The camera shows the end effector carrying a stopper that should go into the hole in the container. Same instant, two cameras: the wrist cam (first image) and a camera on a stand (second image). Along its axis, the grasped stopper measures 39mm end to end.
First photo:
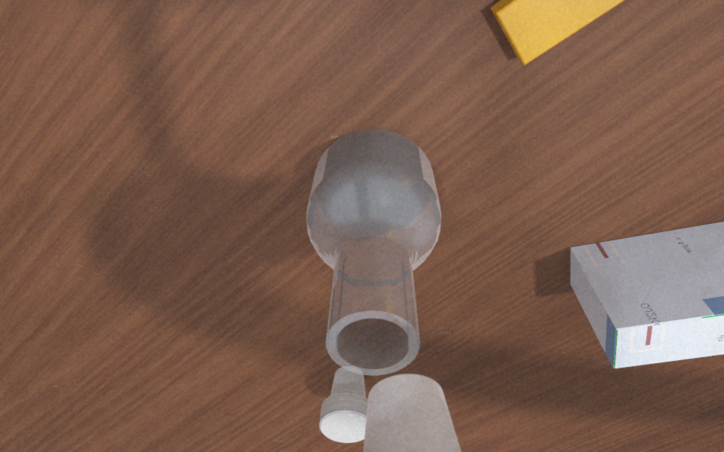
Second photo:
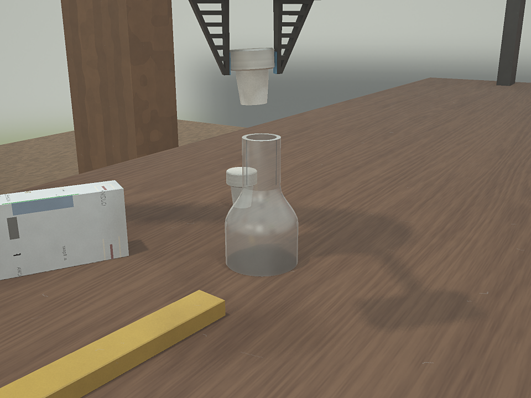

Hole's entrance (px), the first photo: (372, 344)
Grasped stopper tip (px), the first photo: (405, 397)
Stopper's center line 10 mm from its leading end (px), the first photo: (409, 433)
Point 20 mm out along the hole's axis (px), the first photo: (372, 398)
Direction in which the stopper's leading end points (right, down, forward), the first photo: [-0.02, -0.59, 0.81]
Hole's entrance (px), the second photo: (261, 137)
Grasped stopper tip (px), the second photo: (253, 103)
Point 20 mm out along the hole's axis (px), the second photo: (261, 111)
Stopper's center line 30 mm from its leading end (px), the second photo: (251, 61)
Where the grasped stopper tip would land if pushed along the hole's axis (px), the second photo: (254, 140)
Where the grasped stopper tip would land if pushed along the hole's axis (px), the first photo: (400, 319)

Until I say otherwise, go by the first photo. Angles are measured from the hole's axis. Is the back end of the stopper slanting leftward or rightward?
It slants rightward.

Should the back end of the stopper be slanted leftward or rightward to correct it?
It should be slanted leftward.

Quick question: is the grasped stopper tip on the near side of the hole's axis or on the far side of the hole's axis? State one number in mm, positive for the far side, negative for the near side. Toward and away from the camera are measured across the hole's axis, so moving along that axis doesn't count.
-11

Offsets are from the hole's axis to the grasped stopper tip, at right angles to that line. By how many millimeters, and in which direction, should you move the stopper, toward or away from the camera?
11 mm away from the camera

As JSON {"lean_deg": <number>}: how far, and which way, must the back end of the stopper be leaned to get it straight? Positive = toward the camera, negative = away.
{"lean_deg": 2}

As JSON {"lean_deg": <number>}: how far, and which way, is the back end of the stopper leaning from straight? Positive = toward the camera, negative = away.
{"lean_deg": -2}

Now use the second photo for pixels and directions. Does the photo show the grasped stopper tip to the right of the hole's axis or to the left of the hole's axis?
Left

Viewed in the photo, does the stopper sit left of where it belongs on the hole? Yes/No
Yes
